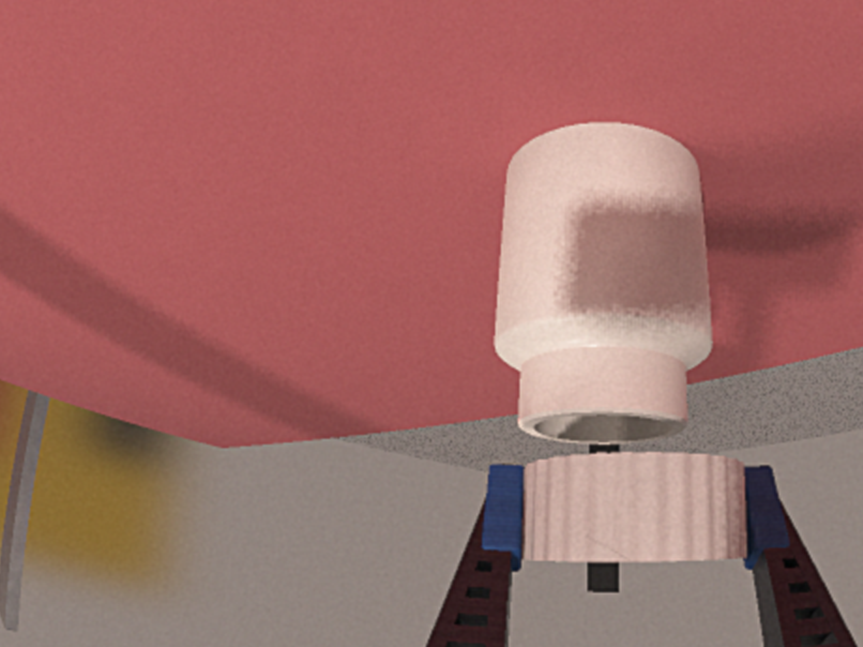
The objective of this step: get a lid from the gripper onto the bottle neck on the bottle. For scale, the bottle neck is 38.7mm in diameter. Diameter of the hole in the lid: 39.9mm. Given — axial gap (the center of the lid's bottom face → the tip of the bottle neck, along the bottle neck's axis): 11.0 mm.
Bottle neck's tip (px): [602, 429]
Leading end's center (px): [634, 469]
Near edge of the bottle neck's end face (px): [601, 411]
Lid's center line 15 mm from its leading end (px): [634, 541]
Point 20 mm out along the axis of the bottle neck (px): [602, 516]
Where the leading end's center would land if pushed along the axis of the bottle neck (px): [634, 418]

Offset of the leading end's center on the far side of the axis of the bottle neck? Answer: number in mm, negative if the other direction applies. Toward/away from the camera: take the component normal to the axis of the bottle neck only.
-12.0

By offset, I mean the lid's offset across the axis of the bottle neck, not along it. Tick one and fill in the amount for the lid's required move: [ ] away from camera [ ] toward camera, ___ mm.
Away from camera, 12.0 mm

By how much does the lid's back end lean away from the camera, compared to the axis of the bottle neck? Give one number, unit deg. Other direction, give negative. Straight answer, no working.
0

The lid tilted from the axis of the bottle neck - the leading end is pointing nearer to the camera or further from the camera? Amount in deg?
0 degrees

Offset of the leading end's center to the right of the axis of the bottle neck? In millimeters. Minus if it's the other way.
6.8

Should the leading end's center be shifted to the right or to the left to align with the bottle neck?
Left
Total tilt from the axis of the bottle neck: 0 degrees
